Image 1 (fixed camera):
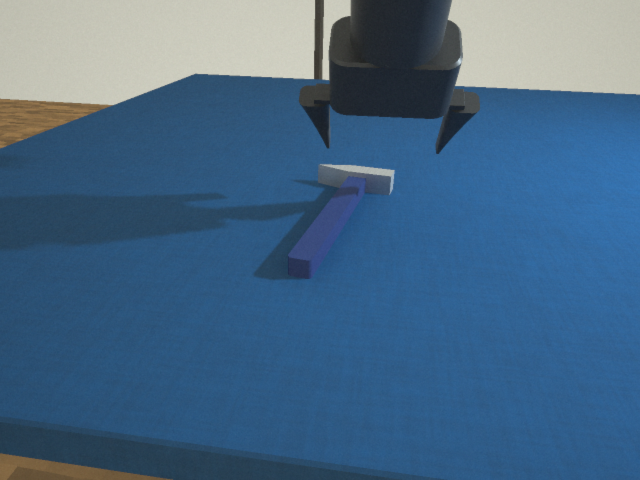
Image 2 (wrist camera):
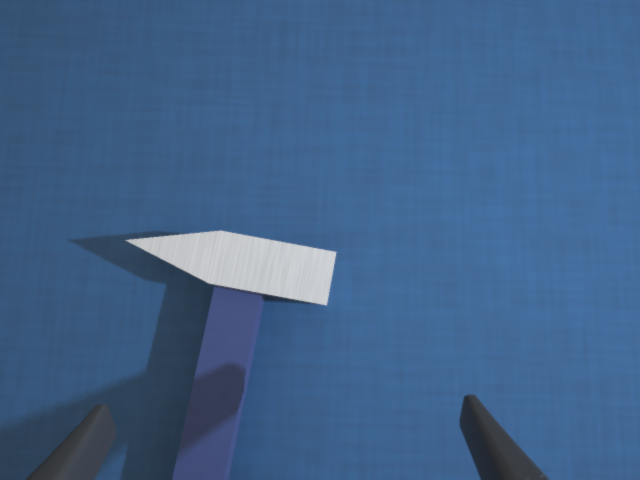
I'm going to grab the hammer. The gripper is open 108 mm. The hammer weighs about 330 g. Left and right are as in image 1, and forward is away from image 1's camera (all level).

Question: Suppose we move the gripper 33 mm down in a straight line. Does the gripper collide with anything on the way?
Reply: No.
